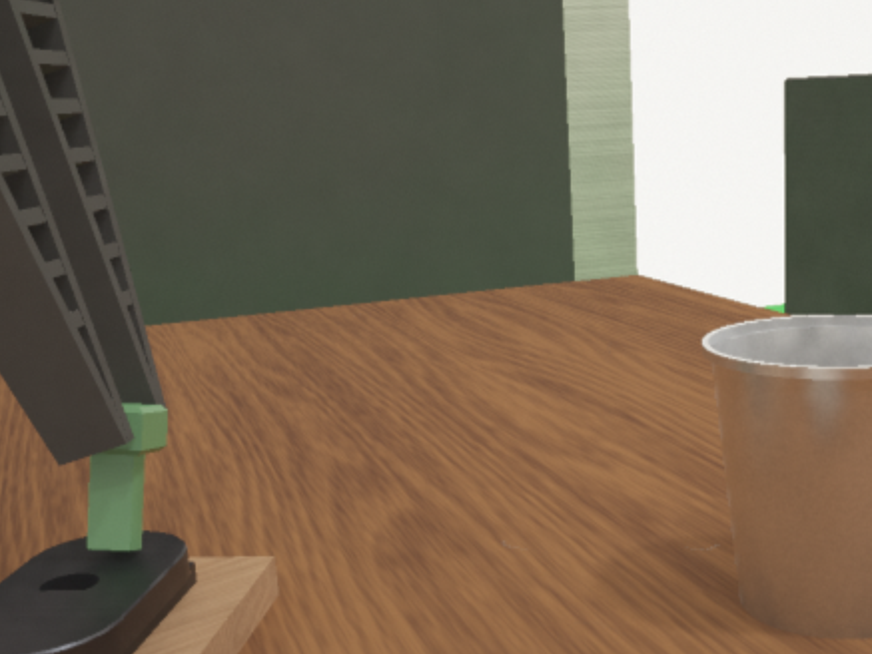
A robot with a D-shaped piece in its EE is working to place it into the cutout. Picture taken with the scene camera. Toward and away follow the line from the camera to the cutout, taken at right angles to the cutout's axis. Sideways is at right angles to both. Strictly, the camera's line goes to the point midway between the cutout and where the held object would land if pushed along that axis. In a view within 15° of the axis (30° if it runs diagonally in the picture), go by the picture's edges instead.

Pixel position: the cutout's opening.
[69, 583]
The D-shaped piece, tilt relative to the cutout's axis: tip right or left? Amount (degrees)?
Left, 9 degrees
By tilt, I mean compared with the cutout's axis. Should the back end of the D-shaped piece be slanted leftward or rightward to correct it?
It should be slanted leftward.
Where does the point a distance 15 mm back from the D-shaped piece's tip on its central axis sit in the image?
[117, 467]
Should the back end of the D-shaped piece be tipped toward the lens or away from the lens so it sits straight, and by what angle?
Toward the lens, 9°
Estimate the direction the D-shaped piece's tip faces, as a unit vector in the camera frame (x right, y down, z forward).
[-0.05, 1.00, 0.02]
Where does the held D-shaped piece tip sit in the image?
[114, 548]
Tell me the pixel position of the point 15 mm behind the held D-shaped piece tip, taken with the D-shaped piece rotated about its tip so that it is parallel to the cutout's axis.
[103, 470]
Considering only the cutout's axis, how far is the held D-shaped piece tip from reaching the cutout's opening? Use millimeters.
2 mm
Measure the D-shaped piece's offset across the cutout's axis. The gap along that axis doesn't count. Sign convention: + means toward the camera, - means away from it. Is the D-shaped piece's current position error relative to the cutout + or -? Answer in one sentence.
The error is -.
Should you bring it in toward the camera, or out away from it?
In toward the camera
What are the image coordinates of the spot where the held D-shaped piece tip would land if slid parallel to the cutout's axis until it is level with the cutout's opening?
[115, 556]
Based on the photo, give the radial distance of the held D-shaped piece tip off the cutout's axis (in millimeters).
13 mm
